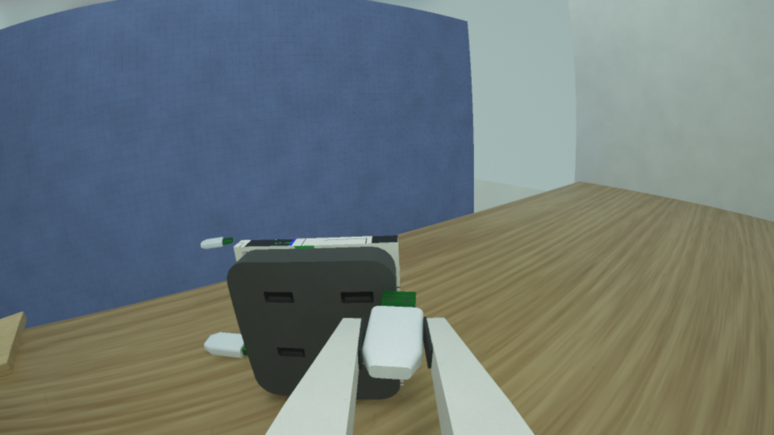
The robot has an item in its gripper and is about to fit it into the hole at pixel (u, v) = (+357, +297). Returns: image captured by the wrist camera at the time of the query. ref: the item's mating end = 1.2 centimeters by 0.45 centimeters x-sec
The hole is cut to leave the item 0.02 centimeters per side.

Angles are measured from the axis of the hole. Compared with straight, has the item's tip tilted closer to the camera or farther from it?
Closer to the camera.
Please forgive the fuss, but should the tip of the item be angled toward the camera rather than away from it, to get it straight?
No
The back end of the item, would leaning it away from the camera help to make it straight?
No
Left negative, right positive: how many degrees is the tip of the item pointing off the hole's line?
4°
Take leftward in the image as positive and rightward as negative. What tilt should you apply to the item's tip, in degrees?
4°
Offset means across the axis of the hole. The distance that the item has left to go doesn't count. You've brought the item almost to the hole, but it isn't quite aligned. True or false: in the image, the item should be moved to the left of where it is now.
True
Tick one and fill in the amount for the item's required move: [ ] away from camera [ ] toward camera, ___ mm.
Away from camera, 3.7 mm
